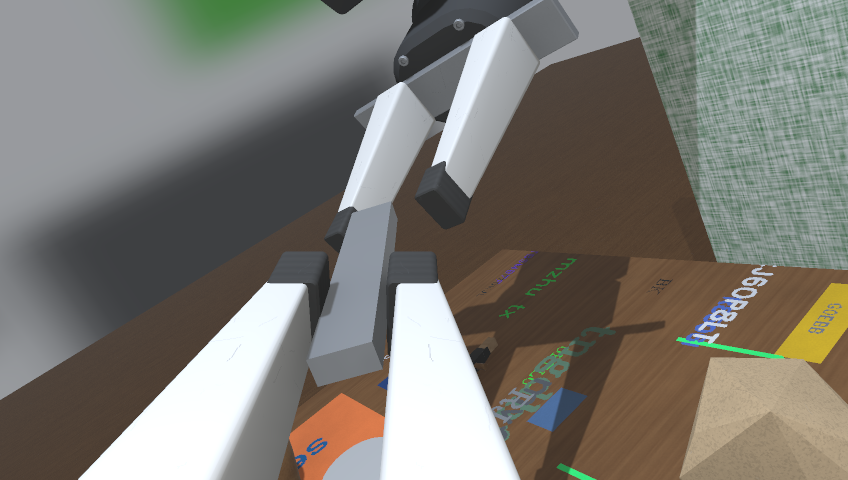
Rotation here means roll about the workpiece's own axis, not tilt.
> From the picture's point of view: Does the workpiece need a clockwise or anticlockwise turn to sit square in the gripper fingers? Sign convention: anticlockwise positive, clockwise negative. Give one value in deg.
-18
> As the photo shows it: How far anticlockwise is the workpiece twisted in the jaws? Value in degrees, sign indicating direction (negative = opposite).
18
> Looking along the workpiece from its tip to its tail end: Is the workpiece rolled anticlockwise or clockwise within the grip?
Clockwise
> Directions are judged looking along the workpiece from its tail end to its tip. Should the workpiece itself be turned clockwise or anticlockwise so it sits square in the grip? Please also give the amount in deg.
18° clockwise
